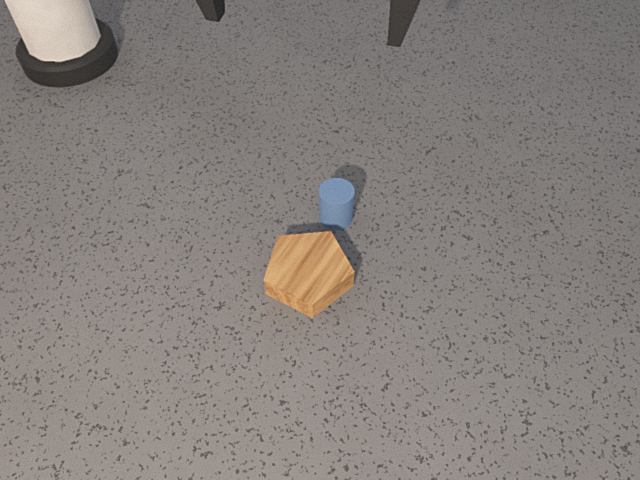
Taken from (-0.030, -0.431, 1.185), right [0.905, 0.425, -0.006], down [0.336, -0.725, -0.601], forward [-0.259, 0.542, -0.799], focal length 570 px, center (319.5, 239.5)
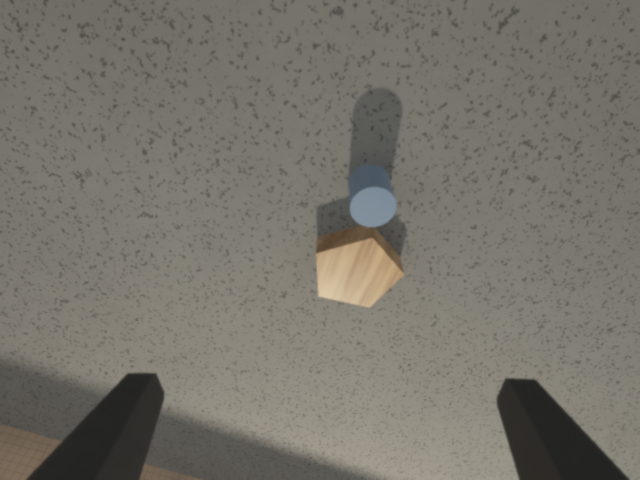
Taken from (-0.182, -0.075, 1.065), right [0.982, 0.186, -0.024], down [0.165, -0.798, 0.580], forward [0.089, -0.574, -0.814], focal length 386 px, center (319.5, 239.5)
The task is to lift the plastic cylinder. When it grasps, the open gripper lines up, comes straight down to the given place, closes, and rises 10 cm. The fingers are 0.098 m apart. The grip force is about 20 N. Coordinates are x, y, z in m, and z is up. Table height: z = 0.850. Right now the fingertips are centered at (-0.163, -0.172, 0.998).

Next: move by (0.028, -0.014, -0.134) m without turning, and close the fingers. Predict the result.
It's held firmly, and lifts cleanly.
